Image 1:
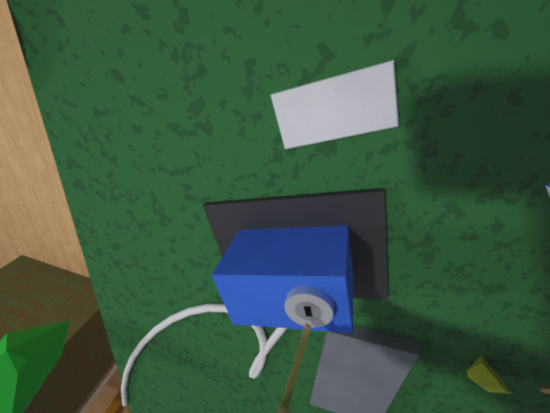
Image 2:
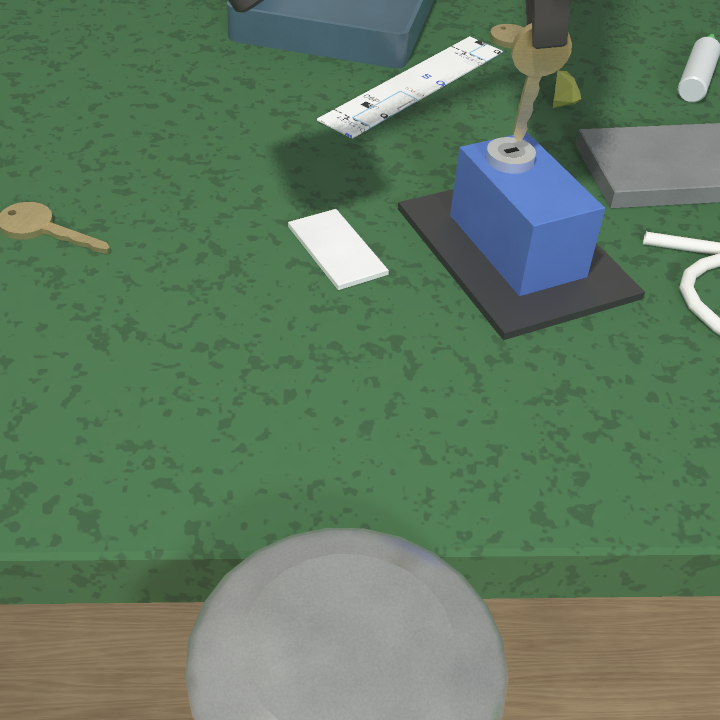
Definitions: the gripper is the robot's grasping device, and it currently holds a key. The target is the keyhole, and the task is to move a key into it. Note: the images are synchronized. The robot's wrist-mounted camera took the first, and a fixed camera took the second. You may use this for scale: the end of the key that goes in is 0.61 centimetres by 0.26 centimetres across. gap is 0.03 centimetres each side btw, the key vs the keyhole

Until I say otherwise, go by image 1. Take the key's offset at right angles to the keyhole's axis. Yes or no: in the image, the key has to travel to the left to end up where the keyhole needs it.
Yes
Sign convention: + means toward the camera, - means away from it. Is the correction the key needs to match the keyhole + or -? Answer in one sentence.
The correction is +.
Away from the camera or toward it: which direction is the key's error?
Away from the camera.
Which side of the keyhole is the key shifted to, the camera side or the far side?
The far side, 2.7 mm.
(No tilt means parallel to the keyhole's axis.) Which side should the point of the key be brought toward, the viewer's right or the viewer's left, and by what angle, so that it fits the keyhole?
The viewer's left, 6°
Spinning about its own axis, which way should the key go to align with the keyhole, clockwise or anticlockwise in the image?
It should go anticlockwise.
